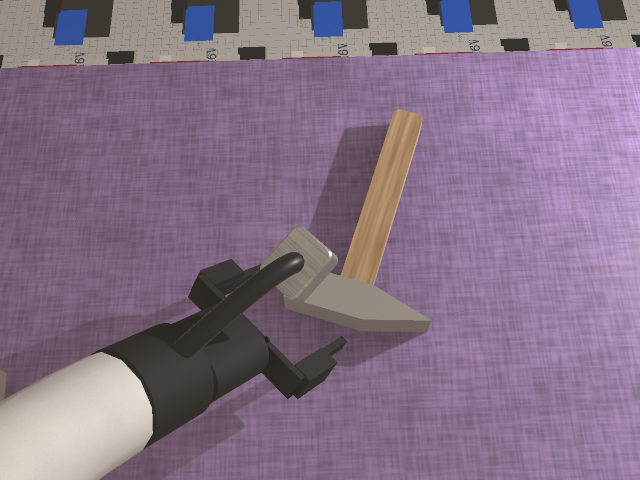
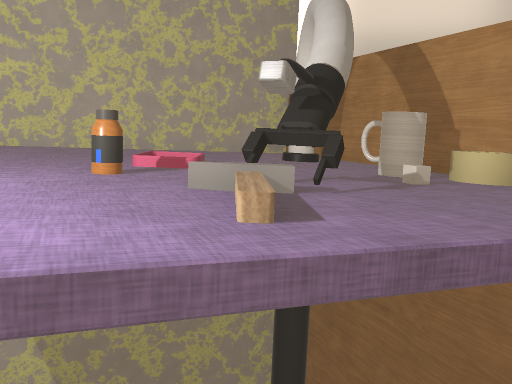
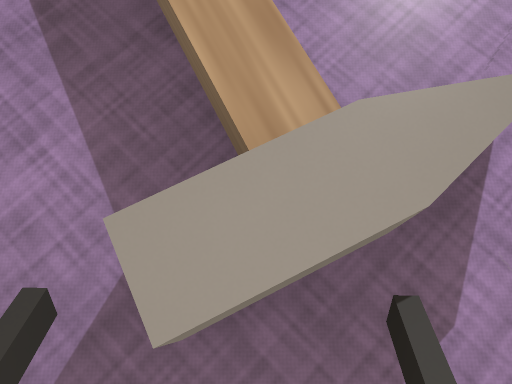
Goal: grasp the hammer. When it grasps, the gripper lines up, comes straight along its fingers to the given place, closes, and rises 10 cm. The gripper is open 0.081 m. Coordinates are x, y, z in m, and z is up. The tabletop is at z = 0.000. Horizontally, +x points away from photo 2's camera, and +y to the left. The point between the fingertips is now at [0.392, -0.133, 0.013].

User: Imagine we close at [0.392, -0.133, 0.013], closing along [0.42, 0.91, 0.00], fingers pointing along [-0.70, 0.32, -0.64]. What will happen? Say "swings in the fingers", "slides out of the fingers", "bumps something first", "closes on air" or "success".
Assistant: slides out of the fingers
